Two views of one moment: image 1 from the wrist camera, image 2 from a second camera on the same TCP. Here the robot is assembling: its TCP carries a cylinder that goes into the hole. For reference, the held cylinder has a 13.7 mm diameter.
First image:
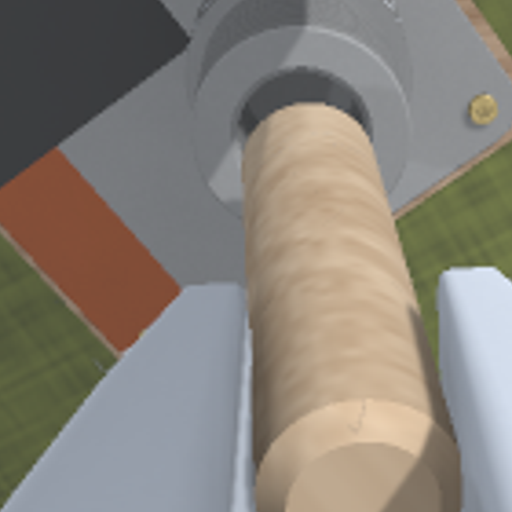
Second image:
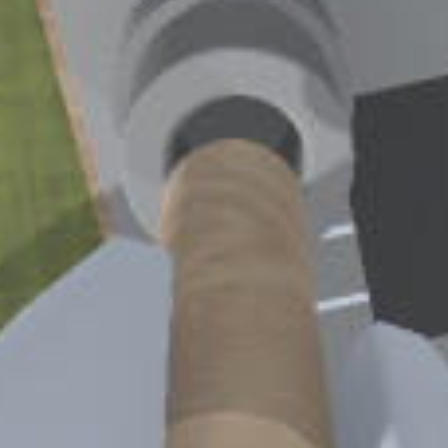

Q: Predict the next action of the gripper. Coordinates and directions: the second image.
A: Swing the cylinder's tail end 2.2° farther from the camera, pivoting on its leading end. Shift the cylinder 0.8 mm right. Then push it straight in.
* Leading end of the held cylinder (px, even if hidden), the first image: (307, 160)
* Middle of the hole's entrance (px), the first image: (301, 136)
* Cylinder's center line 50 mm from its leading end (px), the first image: (347, 406)
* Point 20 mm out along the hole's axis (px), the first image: (303, 200)
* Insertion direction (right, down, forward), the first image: [-0.08, -0.42, 0.91]
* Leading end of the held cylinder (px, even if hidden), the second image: (233, 202)
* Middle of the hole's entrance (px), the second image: (238, 163)
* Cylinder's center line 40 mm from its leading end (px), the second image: (230, 371)
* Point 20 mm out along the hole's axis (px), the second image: (244, 233)
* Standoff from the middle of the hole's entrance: 10.4 mm
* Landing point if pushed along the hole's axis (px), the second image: (231, 167)
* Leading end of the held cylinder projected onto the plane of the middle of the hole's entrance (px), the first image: (306, 130)
